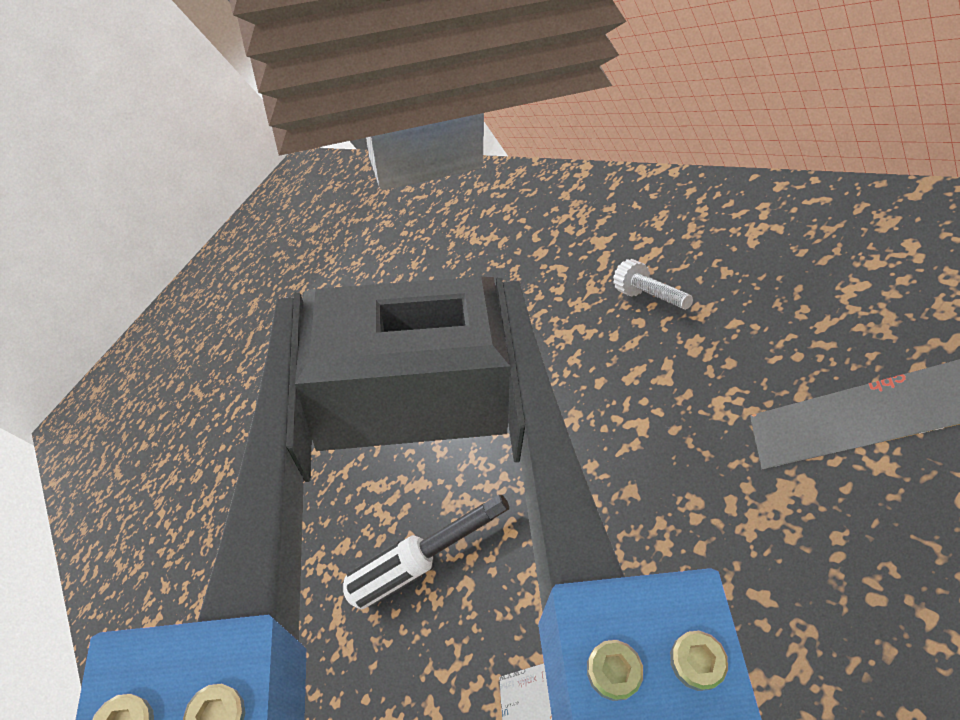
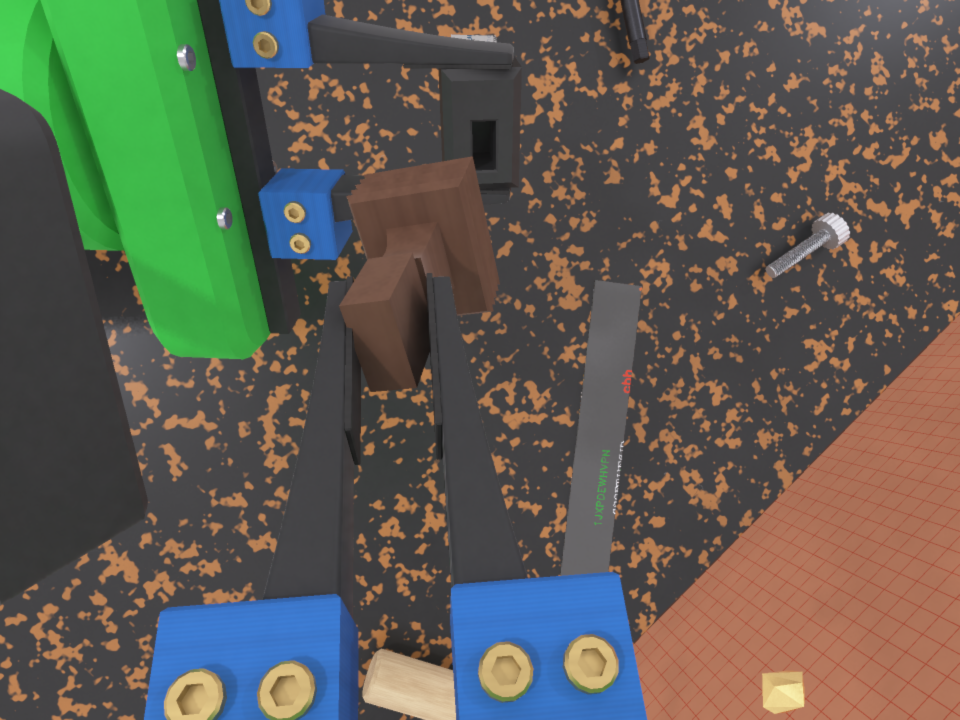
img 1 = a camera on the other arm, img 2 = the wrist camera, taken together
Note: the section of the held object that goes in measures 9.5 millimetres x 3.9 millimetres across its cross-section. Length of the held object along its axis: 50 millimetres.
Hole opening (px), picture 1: (421, 312)
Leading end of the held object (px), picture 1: (426, 165)
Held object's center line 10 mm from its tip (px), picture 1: (419, 69)
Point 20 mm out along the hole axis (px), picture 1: (409, 176)
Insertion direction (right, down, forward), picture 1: [0.01, 0.68, 0.73]
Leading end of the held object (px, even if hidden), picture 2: (447, 203)
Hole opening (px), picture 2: (484, 146)
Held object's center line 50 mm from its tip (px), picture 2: (379, 347)
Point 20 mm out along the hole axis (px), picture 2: (494, 178)
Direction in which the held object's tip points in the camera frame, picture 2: [0.14, -0.56, 0.82]
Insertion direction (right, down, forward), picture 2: [-0.10, -0.57, 0.82]
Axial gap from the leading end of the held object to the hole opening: 27 mm
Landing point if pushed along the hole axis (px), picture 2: (440, 156)
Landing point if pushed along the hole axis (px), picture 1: (440, 367)
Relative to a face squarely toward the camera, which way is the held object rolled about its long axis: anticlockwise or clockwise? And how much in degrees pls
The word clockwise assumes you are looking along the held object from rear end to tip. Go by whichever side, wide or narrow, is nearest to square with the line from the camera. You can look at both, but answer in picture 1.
Anticlockwise, 12.1°
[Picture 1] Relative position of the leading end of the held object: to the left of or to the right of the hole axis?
Right
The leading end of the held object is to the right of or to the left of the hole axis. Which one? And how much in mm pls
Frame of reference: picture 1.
Right, 2 mm
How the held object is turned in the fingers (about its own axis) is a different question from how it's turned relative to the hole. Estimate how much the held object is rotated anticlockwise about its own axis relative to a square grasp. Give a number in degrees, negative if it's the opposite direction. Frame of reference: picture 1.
12.2
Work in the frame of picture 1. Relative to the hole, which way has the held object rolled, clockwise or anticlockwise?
Anticlockwise
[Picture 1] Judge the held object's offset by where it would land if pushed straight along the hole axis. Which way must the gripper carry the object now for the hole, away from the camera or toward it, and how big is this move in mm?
Away from the camera, 10 mm.
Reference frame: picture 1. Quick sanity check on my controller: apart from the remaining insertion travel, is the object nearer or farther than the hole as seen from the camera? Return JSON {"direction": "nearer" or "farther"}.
{"direction": "nearer"}
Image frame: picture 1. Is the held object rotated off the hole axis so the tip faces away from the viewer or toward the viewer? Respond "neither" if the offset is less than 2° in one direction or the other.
Away
